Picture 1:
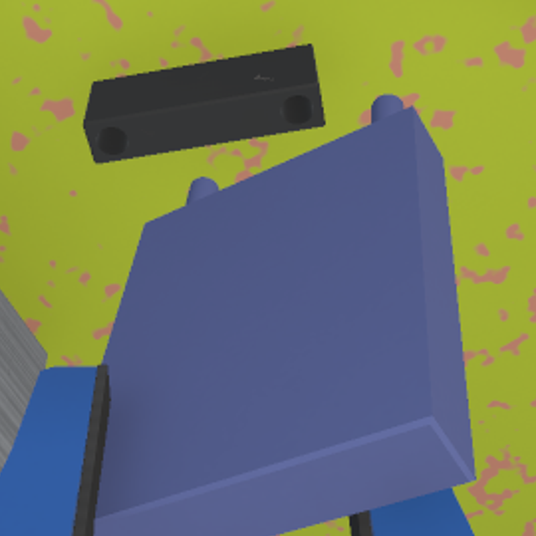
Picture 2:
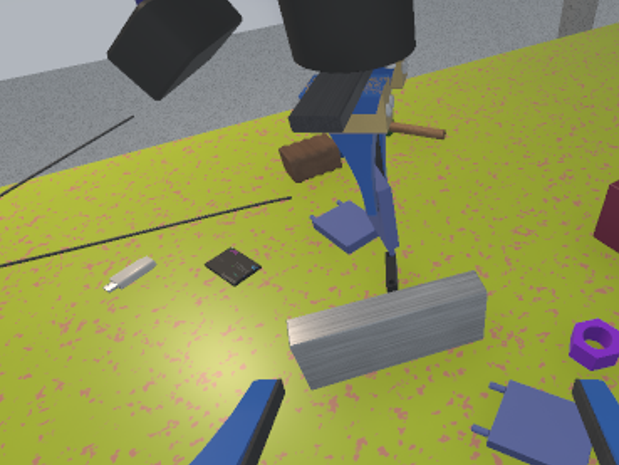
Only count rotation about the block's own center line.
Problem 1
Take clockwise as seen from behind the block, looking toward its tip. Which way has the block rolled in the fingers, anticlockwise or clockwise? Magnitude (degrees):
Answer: anticlockwise, 32 degrees
